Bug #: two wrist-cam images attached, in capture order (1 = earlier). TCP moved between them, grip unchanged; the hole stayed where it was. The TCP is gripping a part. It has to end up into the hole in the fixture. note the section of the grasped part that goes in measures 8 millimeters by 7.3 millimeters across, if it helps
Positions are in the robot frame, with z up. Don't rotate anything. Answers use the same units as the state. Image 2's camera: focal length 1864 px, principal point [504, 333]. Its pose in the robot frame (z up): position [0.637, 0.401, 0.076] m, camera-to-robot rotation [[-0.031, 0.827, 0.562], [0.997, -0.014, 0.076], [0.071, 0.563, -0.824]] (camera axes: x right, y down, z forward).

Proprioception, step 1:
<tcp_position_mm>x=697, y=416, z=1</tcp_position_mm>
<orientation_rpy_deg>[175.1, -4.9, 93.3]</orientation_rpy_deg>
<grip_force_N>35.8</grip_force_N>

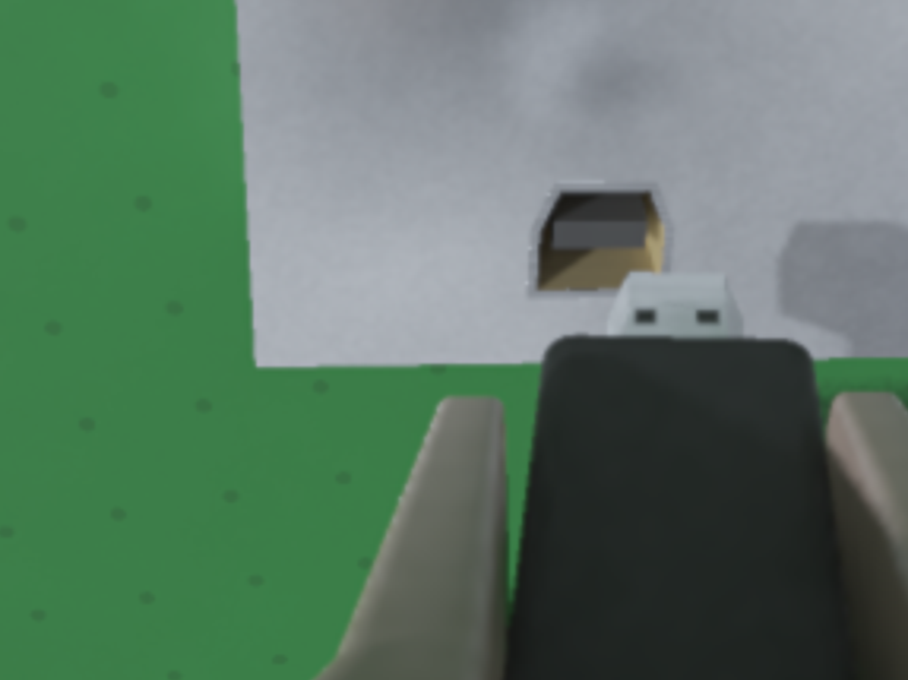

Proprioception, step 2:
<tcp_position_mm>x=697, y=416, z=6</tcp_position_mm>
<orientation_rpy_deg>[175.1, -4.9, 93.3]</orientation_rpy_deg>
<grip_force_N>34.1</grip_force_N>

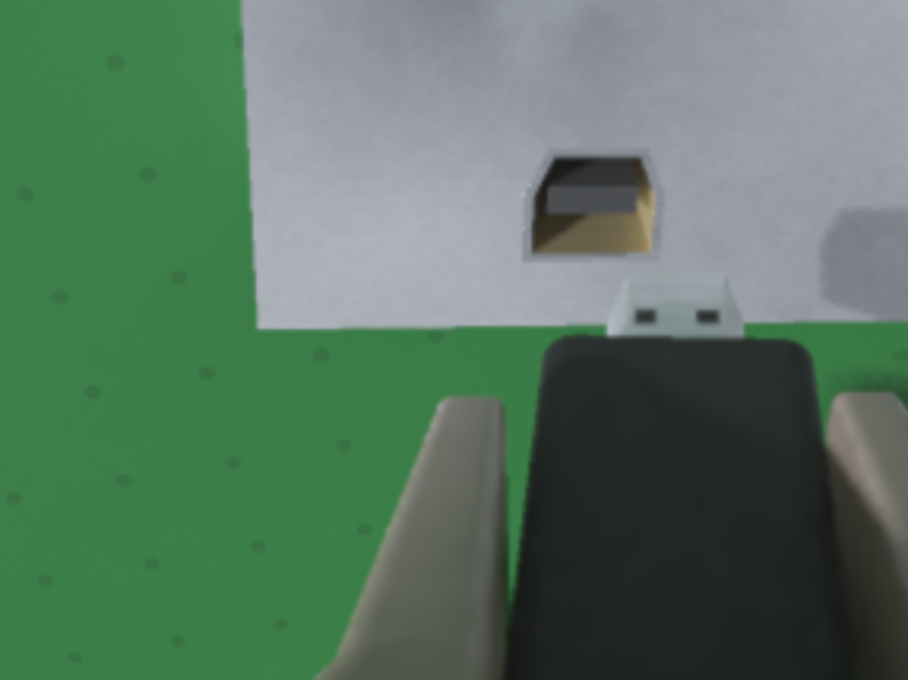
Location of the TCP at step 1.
x=697, y=416, z=1
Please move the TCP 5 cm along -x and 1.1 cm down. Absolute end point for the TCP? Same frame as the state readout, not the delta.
x=647, y=416, z=-5
